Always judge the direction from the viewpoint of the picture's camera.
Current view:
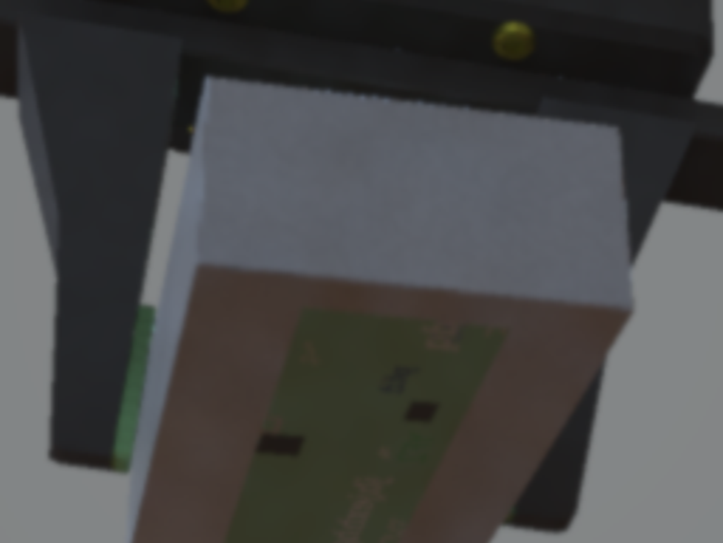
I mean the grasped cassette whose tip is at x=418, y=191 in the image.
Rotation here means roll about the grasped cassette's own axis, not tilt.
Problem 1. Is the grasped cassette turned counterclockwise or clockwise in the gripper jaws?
counterclockwise
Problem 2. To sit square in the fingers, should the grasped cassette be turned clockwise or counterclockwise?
clockwise
